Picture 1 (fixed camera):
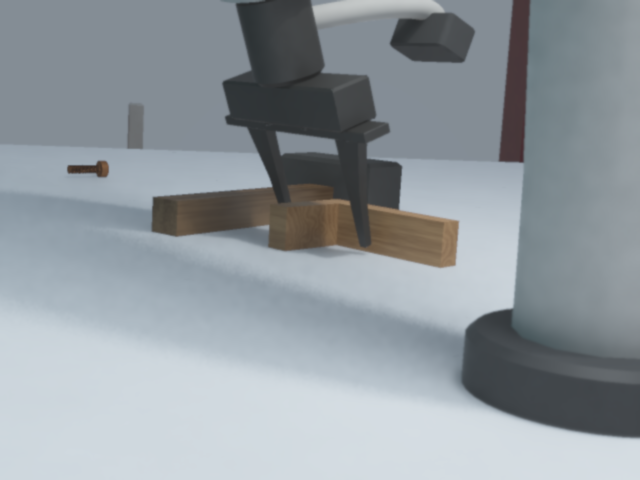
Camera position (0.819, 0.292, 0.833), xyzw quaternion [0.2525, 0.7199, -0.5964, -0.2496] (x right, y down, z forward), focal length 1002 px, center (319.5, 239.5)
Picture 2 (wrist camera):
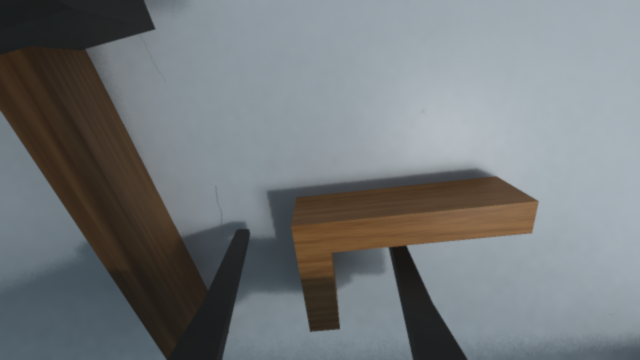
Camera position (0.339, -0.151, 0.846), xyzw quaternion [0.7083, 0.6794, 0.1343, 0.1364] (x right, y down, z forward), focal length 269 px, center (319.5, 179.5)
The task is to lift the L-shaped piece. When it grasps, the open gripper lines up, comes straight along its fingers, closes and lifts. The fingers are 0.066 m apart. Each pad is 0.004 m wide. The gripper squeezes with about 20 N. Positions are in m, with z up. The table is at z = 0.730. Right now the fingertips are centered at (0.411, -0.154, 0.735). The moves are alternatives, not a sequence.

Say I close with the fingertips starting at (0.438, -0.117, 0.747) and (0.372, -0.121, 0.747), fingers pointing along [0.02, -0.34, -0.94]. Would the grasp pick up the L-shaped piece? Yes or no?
Yes

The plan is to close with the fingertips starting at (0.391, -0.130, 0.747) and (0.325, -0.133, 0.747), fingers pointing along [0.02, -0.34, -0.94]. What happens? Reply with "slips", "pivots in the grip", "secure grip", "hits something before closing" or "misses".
hits something before closing
